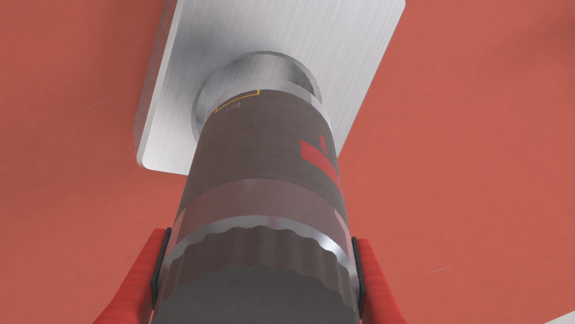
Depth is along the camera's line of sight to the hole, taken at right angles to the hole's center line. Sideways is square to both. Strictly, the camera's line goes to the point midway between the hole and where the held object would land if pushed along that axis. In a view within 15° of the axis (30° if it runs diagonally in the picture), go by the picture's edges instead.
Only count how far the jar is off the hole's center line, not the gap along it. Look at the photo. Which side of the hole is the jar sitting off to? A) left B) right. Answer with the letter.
A
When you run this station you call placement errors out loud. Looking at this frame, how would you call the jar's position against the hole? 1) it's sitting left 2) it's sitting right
1
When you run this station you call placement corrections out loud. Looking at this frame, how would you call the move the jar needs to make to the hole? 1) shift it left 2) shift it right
2
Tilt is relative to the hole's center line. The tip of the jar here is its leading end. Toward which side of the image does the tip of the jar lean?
Right
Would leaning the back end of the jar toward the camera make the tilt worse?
Yes
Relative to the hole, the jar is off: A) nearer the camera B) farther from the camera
B
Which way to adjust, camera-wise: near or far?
Near.
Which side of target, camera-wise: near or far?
Far.
